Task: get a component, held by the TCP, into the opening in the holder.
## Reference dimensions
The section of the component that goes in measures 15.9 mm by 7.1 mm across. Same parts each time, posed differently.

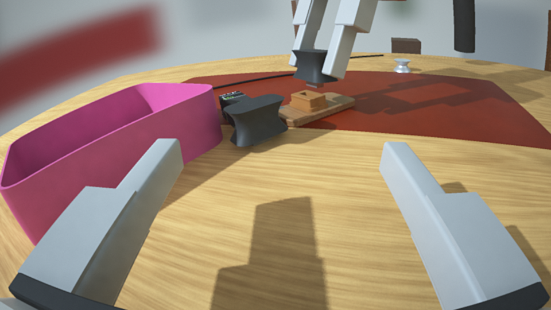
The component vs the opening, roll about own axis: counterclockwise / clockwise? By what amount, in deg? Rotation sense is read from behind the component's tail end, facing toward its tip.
clockwise, 5°

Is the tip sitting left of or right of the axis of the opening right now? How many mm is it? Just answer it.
right, 7 mm

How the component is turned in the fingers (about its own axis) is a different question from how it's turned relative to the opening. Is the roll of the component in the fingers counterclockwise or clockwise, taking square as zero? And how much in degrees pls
counterclockwise, 1°

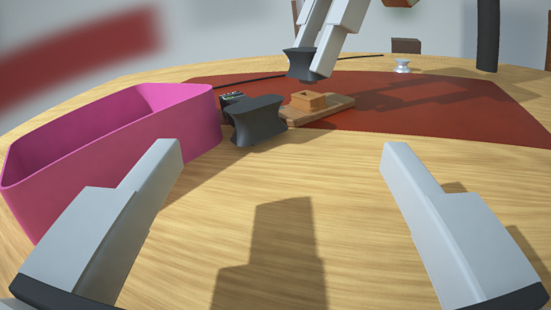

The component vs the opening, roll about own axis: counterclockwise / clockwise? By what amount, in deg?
counterclockwise, 3°

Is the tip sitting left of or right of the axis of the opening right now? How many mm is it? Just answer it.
right, 1 mm

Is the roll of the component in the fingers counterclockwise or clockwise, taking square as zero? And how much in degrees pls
counterclockwise, 18°

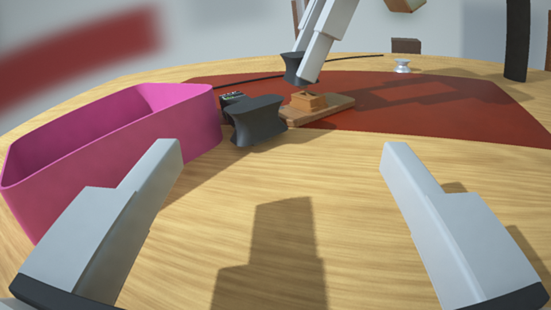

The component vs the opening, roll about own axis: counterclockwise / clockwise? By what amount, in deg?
clockwise, 17°

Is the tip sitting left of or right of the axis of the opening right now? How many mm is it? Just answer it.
left, 6 mm

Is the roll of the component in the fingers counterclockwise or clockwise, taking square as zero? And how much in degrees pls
counterclockwise, 9°
